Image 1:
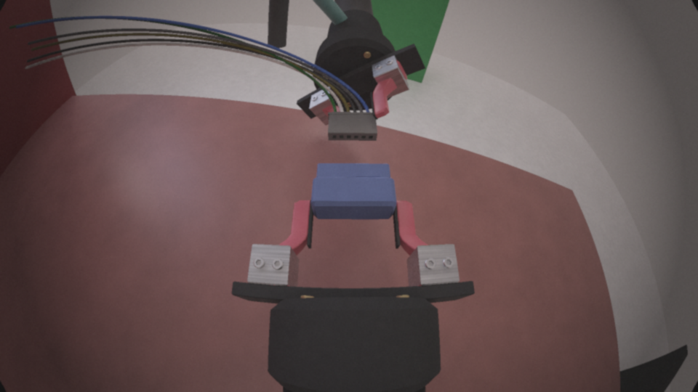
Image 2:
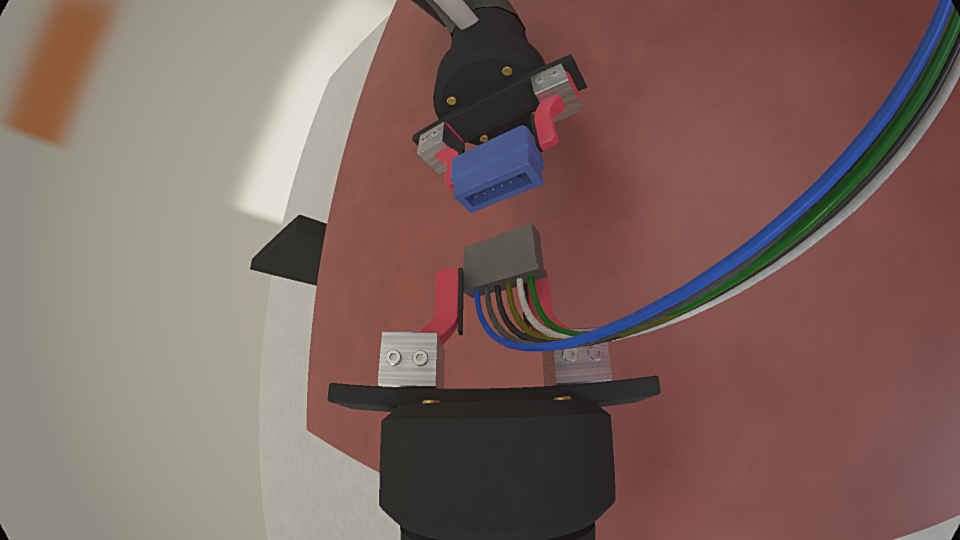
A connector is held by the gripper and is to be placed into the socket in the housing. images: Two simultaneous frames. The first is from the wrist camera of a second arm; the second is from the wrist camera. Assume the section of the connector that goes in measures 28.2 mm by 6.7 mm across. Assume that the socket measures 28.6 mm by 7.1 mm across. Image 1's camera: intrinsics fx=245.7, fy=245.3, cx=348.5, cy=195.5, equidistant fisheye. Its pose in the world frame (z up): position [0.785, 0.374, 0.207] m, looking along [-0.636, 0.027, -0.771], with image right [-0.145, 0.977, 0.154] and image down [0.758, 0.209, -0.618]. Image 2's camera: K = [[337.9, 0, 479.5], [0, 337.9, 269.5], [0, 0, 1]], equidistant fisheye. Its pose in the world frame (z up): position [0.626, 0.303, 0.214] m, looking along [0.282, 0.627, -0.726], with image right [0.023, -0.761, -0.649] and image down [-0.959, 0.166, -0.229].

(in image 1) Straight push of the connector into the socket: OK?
Yes. It's lined up and straight, so push it straight in.

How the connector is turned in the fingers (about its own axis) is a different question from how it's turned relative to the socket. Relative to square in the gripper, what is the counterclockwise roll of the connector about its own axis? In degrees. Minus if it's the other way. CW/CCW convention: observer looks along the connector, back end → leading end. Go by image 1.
+32

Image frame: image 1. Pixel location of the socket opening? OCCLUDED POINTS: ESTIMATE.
(353, 171)

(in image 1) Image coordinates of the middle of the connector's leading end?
(352, 136)

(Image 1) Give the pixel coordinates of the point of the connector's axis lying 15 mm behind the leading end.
(352, 119)

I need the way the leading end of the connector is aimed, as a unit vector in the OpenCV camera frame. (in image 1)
[0.00, 0.86, -0.51]

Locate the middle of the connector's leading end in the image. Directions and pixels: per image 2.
(500, 239)

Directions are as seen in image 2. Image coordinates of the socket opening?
(497, 190)

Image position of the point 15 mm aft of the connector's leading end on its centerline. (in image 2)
(502, 275)

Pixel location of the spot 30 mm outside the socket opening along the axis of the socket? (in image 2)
(501, 252)

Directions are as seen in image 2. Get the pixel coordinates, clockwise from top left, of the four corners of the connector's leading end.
(463, 247), (531, 222), (539, 232), (473, 254)

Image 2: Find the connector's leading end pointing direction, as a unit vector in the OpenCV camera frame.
[-0.01, -0.88, 0.48]

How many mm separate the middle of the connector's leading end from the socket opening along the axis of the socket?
25 mm

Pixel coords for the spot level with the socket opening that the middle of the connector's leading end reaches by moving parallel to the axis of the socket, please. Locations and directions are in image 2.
(497, 190)

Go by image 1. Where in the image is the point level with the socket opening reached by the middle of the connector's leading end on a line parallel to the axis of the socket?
(352, 171)
